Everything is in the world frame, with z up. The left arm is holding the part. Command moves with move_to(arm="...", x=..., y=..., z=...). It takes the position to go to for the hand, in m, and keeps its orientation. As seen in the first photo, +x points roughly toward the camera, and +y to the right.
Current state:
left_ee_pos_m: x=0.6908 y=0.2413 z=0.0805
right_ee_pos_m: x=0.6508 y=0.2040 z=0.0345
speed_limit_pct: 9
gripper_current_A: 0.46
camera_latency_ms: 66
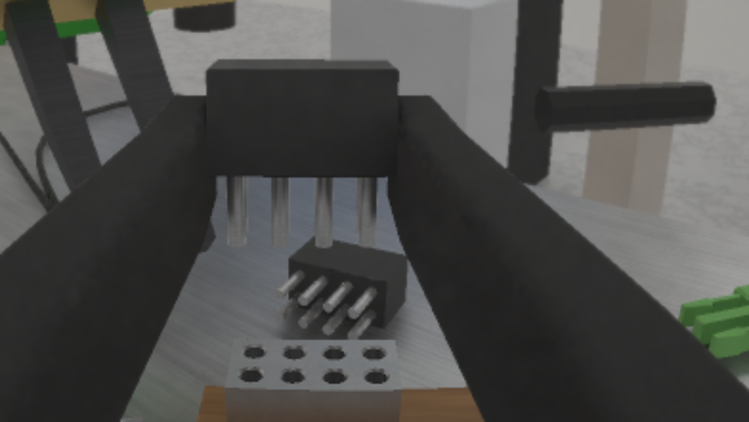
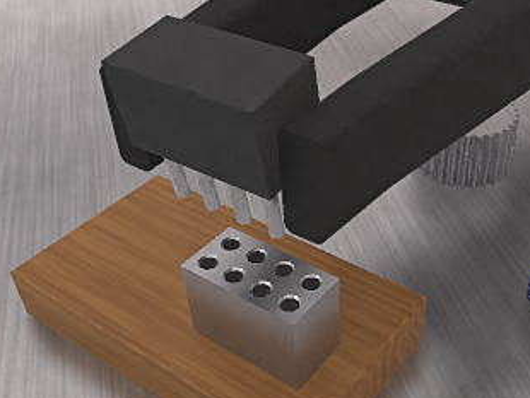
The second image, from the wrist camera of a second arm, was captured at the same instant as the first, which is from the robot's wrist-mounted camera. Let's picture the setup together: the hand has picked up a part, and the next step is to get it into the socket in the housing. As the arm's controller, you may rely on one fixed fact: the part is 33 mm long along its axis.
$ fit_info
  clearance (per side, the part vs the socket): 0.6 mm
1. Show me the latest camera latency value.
66 ms
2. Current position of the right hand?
x=0.6508 y=0.2040 z=0.0345
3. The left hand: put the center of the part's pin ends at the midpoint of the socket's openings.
move_to(arm="left", x=0.6961, y=0.2438, z=0.0550)
